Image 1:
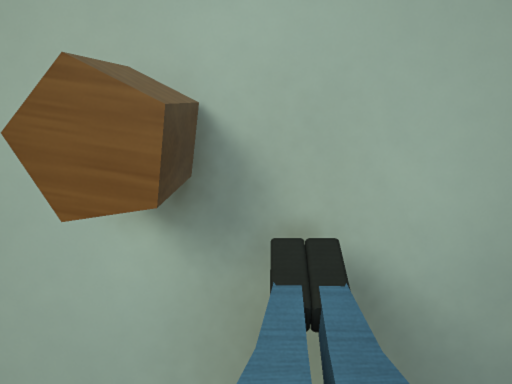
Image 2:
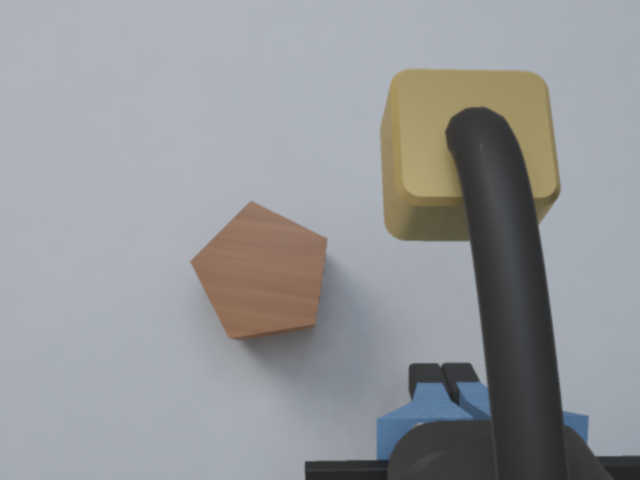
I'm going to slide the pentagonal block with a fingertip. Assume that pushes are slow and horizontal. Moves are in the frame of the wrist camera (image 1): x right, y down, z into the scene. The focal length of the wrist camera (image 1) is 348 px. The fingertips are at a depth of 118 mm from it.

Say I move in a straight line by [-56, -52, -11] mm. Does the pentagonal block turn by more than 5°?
Yes

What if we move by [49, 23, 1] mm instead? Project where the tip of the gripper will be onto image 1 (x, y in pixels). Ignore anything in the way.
[448, 317]
